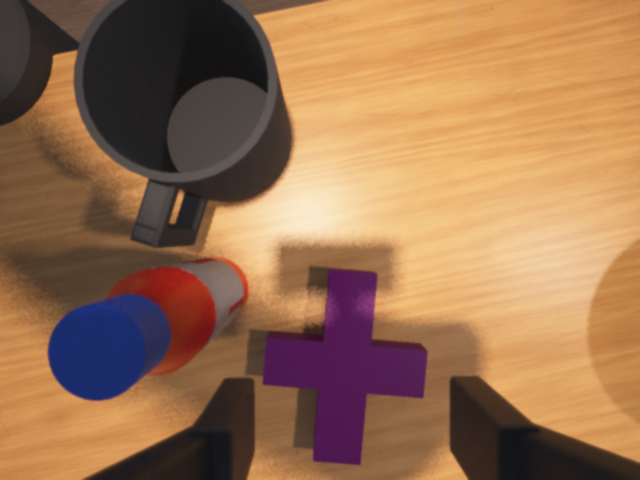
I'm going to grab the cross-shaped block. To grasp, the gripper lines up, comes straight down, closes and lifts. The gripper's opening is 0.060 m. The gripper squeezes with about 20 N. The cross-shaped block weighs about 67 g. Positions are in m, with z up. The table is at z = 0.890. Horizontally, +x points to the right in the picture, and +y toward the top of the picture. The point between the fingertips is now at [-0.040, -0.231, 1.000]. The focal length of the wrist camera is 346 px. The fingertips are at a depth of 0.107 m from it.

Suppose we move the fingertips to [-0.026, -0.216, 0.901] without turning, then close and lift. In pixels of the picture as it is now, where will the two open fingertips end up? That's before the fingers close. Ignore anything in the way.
[308, 304] and [408, 303]

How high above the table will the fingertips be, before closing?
0.011 m

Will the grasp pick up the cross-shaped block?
Yes

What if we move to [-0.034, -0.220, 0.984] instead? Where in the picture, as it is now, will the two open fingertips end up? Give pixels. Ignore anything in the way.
[277, 363] and [446, 362]

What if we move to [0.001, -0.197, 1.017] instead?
[400, 321] and [629, 319]

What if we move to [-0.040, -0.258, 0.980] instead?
[265, 461] and [427, 459]

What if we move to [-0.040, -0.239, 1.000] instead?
[253, 442] and [447, 441]
